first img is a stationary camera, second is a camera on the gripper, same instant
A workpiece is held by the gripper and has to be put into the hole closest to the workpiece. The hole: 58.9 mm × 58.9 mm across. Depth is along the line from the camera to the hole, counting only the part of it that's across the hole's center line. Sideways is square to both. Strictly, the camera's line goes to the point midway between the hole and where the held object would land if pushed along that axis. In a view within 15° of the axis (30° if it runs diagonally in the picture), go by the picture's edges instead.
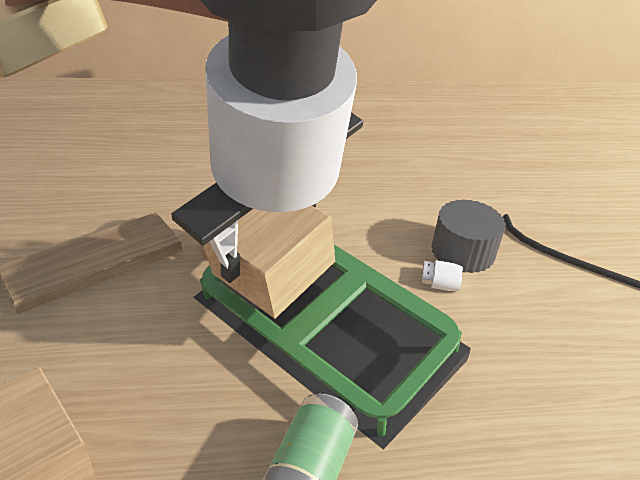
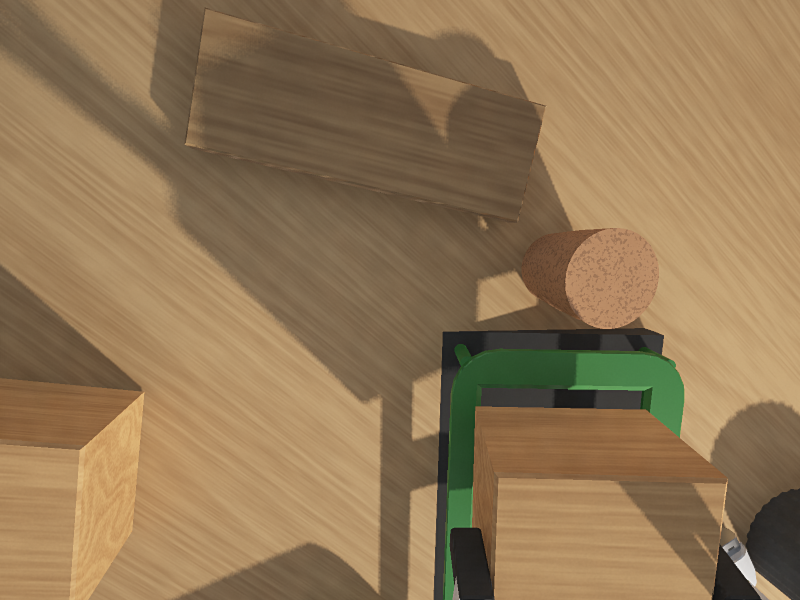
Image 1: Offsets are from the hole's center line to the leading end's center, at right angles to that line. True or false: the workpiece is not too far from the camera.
True

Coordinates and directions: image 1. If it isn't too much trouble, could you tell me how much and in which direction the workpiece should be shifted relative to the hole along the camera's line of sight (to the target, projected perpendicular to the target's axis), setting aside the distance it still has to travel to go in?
3 mm away from the camera

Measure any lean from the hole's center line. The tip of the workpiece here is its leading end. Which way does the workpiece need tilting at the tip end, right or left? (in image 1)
Left

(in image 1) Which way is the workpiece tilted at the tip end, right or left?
Right

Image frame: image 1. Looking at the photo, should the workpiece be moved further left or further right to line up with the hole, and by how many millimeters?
Further right, 4 mm

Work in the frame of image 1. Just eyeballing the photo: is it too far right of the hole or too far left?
It's too far left.

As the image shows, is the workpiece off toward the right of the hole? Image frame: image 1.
No

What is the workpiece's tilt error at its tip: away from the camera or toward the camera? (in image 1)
The tip is off by 2.0° away from the camera.

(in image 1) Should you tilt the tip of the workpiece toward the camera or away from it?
toward

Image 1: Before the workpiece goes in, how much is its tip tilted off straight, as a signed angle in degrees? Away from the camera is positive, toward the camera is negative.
+2.0°
